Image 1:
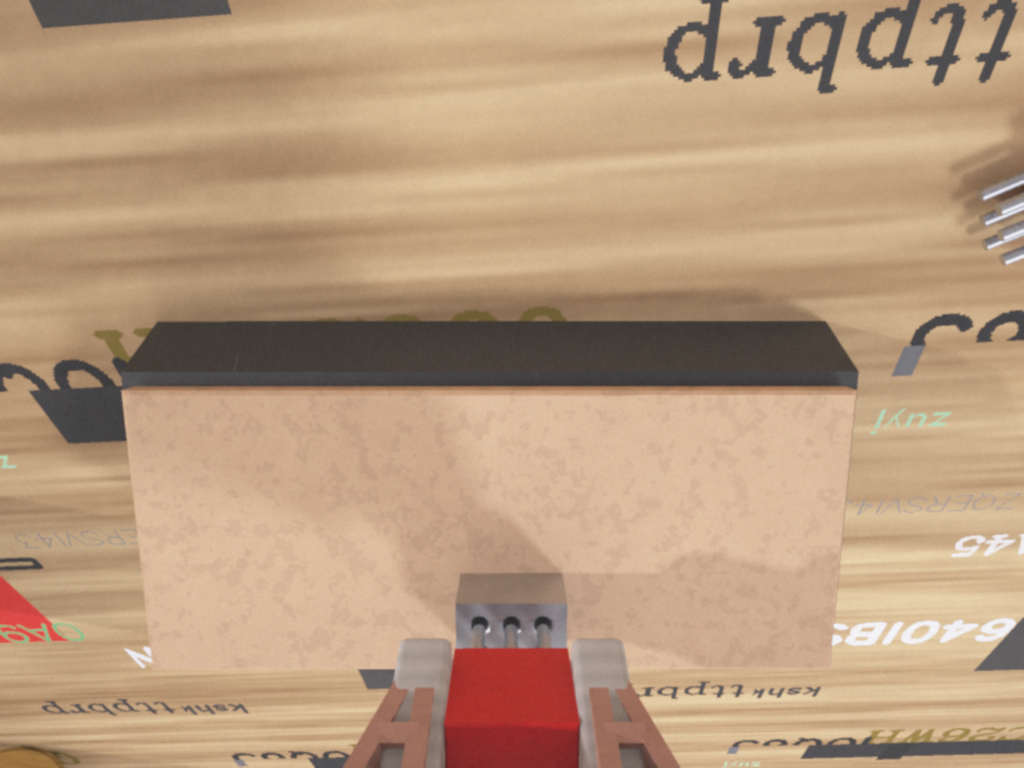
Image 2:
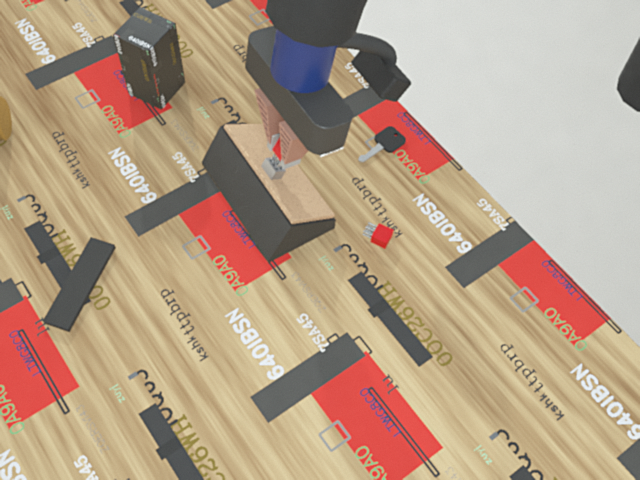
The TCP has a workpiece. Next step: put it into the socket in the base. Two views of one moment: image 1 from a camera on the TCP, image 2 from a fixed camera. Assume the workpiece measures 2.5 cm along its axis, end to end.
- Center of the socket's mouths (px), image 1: [511, 640]
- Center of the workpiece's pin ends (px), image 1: [510, 644]
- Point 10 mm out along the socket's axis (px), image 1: [511, 679]
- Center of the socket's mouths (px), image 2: [275, 164]
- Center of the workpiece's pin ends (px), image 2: [276, 163]
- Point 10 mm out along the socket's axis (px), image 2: [280, 156]
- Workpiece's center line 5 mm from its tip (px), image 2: [279, 159]
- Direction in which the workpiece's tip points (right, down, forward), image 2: [-0.47, 0.66, 0.59]
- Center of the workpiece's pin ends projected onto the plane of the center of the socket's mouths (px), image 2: [276, 164]
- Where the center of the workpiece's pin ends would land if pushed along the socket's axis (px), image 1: [510, 639]
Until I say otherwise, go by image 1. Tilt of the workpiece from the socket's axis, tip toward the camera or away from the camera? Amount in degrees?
Away, 0.1 degrees
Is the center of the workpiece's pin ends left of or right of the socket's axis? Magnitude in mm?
Left, 0.1 mm
